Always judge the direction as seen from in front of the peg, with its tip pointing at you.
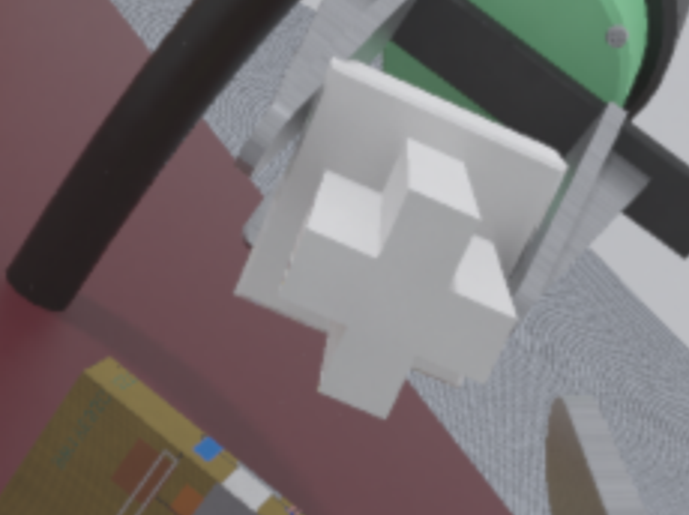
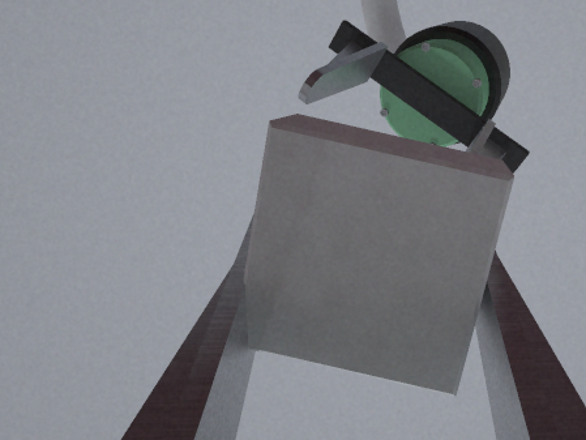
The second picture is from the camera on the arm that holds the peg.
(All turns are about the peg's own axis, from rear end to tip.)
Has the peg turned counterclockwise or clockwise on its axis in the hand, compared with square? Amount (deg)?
12 degrees counterclockwise

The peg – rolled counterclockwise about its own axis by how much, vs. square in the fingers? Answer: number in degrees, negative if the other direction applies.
12
